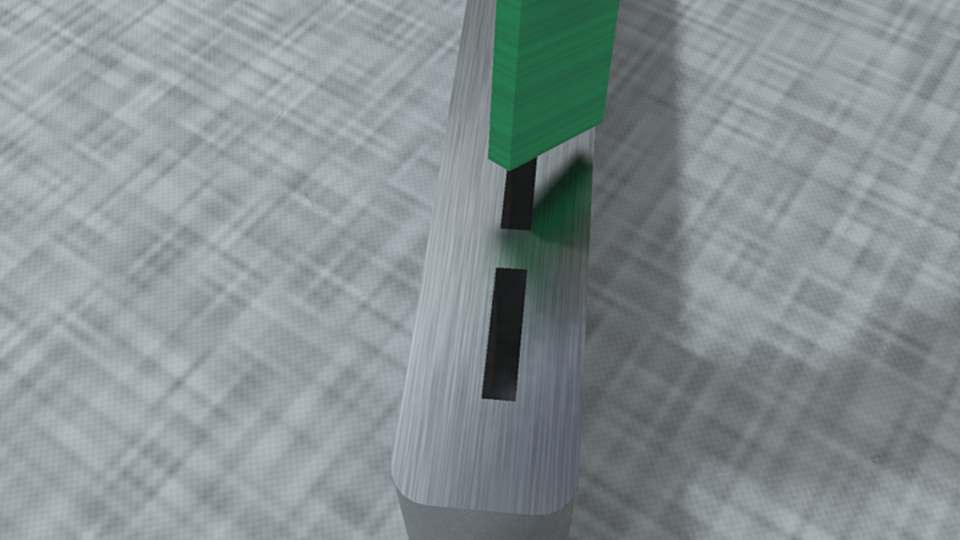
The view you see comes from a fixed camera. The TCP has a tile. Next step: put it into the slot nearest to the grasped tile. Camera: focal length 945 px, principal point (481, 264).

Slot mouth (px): (520, 174)
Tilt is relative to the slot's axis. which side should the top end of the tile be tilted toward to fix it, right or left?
left
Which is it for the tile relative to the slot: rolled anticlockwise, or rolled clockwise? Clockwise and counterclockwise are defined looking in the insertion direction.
Clockwise
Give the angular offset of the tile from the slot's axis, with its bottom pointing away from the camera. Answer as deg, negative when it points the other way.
-17.4
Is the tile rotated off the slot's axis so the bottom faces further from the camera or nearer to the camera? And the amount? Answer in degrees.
Nearer, 17.4 degrees
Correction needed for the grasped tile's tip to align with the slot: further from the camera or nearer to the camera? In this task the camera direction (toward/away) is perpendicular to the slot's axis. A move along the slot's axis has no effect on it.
Nearer
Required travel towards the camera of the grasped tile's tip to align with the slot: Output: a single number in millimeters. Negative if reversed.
+1.2
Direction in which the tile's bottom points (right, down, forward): [-0.04, 0.78, 0.63]
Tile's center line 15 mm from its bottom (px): (553, 74)
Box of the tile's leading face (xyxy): [487, 112, 602, 172]
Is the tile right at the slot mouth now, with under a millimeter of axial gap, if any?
No
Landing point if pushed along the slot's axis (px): (545, 171)
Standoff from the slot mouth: 9.8 mm
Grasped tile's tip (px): (547, 140)
